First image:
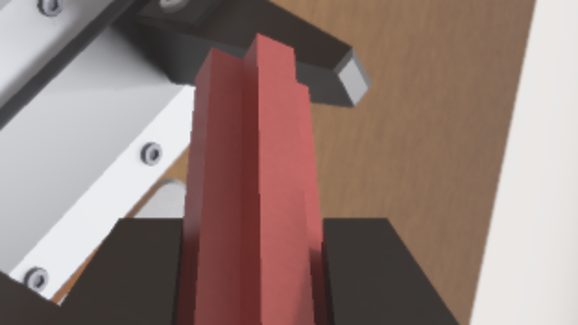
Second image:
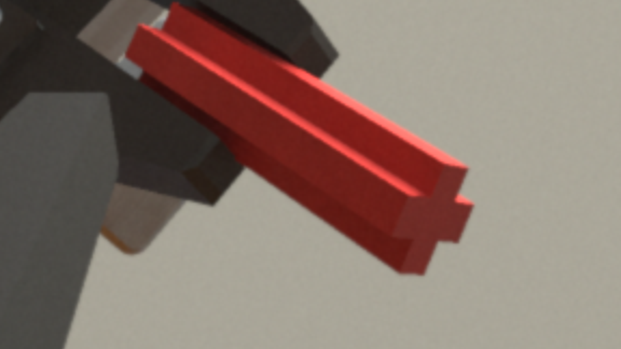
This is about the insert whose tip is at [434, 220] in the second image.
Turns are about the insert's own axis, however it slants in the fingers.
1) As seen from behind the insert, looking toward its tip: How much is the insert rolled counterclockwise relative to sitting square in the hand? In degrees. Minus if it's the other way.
-26
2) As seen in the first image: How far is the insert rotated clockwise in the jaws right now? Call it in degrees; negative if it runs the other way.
26
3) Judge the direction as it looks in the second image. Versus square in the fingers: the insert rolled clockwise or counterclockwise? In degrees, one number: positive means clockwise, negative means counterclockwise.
-26
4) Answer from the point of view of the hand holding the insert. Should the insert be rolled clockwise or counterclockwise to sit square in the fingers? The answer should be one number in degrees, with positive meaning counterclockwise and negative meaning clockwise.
26
